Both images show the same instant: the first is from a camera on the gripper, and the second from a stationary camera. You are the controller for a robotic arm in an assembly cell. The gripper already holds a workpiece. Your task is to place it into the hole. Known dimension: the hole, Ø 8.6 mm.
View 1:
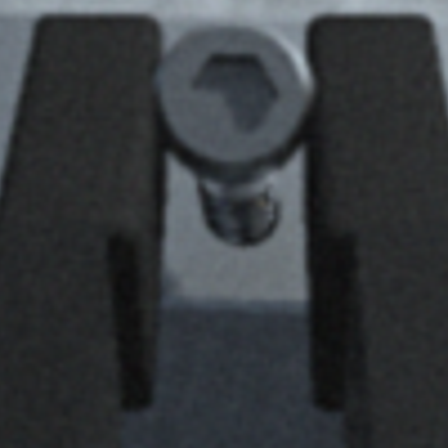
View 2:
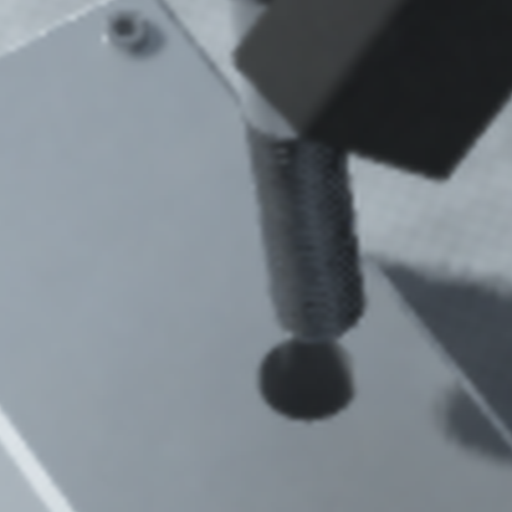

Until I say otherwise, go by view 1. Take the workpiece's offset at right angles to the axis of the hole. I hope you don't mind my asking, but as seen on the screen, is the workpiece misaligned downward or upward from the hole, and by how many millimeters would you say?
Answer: Downward, 1.3 mm
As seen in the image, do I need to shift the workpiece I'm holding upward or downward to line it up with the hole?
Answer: upward
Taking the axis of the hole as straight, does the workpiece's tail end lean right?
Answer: Yes
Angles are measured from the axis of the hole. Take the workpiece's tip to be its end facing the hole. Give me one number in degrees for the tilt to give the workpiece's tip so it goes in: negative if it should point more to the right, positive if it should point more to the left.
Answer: -4°
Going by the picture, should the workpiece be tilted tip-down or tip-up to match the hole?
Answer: tip-up
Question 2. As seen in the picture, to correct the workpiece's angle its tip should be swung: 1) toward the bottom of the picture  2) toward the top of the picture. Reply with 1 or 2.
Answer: 2
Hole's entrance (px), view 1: (244, 211)
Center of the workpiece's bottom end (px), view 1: (238, 211)
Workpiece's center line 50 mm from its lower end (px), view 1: (232, 100)
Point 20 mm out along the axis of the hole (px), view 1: (231, 185)
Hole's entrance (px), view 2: (308, 378)
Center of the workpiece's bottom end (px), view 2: (319, 307)
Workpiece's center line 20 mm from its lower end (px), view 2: (299, 160)
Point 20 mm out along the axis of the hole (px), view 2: (304, 242)
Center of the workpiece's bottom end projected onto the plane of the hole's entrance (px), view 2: (321, 371)
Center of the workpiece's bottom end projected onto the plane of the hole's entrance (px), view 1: (243, 222)
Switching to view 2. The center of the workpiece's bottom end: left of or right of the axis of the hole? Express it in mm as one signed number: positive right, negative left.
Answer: 1.1
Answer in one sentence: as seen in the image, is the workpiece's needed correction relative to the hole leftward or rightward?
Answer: Its needed correction is leftward.
